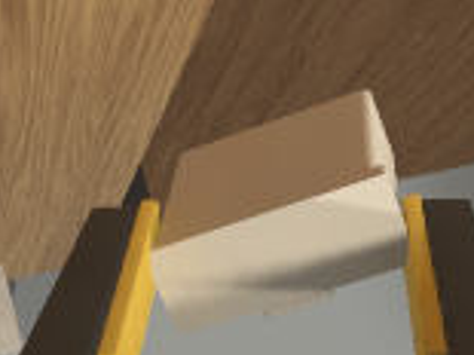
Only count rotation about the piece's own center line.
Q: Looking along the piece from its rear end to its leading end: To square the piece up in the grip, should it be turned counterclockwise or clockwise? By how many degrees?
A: 19 degrees clockwise
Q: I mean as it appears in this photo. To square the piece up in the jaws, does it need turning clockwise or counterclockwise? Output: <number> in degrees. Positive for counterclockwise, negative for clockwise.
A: -19
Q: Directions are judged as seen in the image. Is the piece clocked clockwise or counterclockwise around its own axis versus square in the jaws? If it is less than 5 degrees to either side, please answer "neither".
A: counterclockwise
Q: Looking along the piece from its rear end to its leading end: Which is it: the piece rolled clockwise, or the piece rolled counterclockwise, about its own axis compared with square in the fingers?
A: counterclockwise
